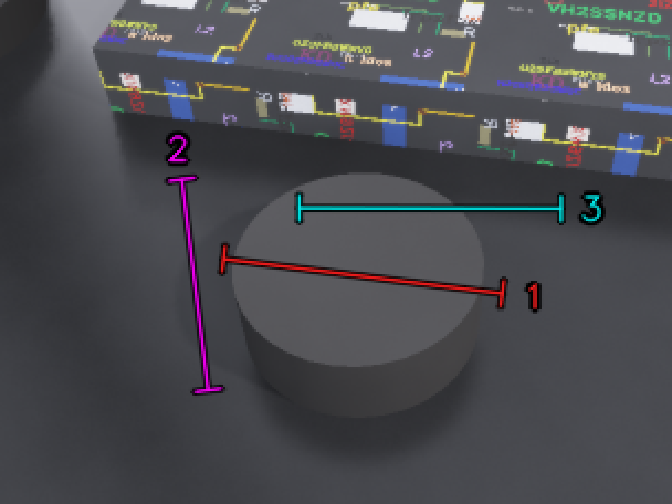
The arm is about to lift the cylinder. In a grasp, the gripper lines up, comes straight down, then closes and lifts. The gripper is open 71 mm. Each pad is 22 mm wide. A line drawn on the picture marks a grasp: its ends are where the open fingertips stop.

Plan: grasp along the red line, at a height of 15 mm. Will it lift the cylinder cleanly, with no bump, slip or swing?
Yes
